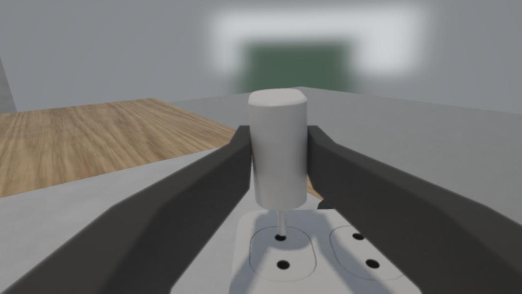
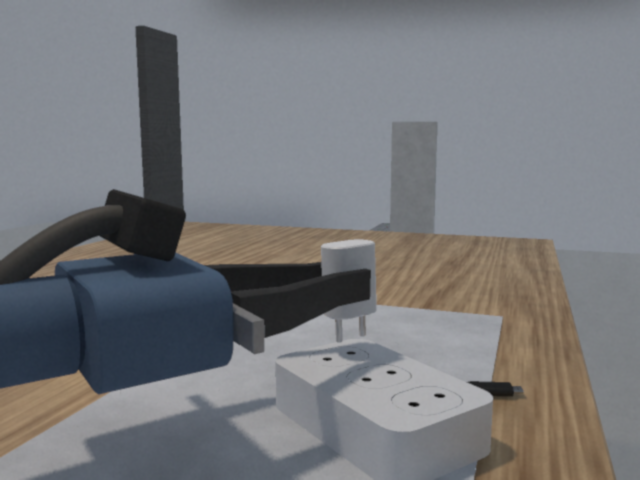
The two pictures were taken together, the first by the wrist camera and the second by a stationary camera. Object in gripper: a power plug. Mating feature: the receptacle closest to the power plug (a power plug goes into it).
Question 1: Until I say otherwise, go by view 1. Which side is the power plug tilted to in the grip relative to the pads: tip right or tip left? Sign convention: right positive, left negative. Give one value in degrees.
3
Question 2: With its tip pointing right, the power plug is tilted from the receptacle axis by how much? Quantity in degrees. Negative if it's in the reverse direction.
2
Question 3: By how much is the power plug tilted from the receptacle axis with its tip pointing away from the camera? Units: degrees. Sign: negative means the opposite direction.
1
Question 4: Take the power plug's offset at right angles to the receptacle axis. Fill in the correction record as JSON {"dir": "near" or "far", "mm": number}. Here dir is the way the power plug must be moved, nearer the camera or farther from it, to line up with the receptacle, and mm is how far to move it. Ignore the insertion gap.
{"dir": "near", "mm": 9}
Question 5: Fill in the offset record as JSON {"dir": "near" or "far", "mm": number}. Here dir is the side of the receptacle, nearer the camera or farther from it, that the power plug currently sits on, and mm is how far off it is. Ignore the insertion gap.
{"dir": "far", "mm": 9}
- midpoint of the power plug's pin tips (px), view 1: [281, 221]
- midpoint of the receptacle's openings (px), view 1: [281, 250]
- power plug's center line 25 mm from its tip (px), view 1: [279, 176]
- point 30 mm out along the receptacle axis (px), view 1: [282, 194]
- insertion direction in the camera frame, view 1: [0.01, 0.94, 0.33]
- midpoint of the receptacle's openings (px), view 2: [339, 356]
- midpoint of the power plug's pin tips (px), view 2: [351, 338]
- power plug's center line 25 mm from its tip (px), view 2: [349, 301]
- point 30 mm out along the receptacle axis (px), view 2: [339, 311]
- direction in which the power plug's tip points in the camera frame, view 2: [0.04, 0.99, 0.14]
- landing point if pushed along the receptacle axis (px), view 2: [351, 353]
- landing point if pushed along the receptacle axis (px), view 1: [280, 237]
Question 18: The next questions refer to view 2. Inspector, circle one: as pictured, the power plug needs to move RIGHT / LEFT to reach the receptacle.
Left
